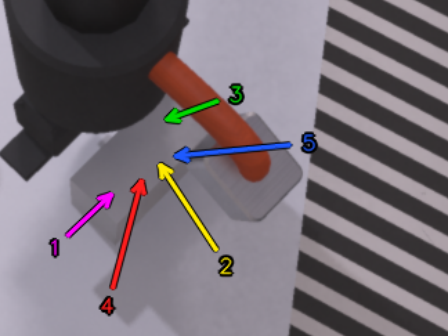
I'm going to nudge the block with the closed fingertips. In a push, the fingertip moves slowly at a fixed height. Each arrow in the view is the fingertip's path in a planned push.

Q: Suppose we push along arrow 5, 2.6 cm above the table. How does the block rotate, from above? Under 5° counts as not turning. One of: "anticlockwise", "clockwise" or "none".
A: anticlockwise
